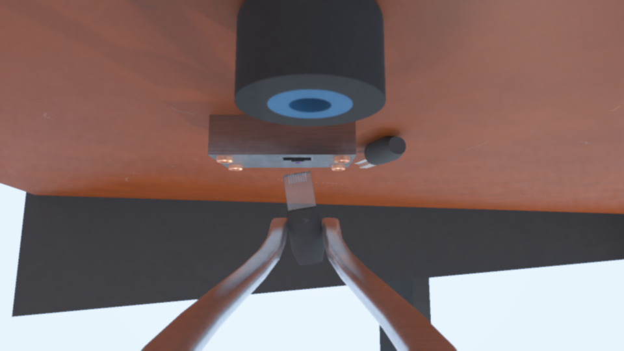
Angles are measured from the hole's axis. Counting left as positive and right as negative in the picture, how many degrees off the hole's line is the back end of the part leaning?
-9°
